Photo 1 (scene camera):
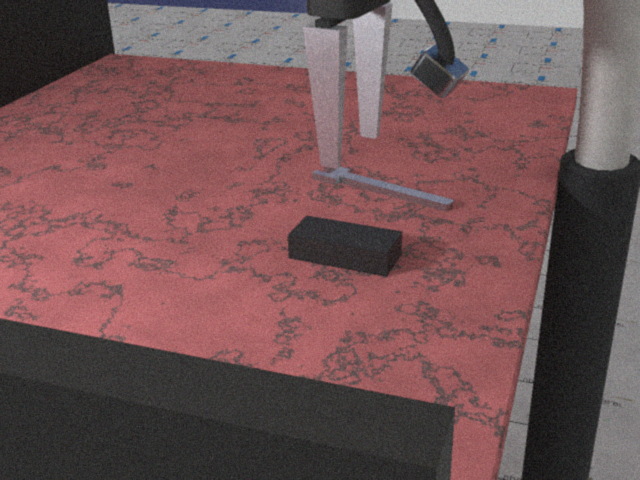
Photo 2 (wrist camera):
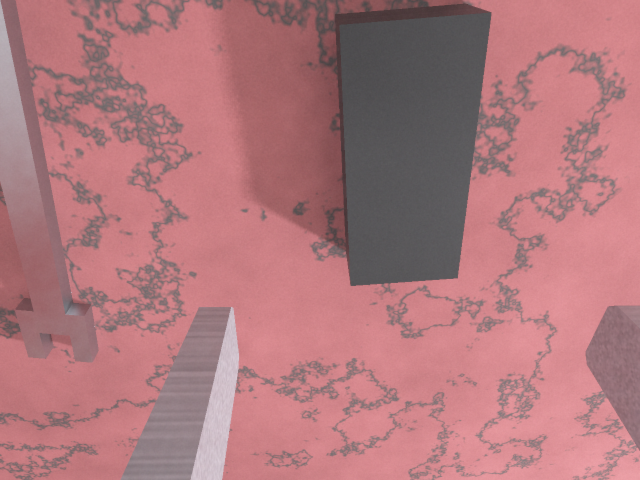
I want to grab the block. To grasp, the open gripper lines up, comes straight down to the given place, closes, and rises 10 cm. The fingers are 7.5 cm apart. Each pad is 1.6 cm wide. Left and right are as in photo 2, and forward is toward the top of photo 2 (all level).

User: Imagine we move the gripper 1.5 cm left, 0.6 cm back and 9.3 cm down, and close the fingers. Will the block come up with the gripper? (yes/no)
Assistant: no

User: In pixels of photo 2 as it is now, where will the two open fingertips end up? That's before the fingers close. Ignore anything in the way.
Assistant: (231, 170) and (424, 171)
